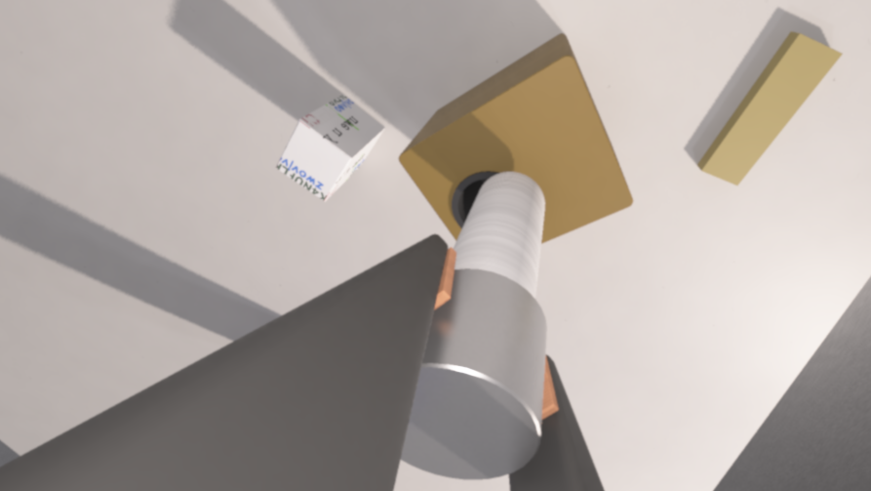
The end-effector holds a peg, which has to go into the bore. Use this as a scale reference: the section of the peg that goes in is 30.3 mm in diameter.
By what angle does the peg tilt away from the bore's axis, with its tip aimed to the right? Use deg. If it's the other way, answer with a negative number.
+2.8

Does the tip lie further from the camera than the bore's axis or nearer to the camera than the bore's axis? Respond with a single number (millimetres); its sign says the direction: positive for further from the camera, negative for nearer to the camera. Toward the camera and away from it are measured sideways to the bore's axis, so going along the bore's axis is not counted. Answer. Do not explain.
-9.3

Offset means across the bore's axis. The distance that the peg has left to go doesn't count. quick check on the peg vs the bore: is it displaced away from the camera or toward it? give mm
toward the camera, 9.3 mm

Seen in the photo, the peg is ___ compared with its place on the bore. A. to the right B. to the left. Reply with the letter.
A

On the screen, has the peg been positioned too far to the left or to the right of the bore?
It has been positioned too far to the right.

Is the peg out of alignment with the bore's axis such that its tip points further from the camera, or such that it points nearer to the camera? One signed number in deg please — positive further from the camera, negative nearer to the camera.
+1.9

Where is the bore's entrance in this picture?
(489, 209)

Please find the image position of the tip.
(510, 204)

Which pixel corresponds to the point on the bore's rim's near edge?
(495, 179)

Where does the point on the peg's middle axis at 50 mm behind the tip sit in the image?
(494, 264)

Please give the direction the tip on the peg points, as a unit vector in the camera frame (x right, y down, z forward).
[0.14, -0.55, 0.82]

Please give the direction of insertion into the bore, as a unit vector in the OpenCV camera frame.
[0.10, -0.59, 0.80]

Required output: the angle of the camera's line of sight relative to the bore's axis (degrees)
28.2°

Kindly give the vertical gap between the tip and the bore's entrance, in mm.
9.3 mm

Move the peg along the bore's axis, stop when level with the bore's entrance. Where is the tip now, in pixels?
(512, 195)
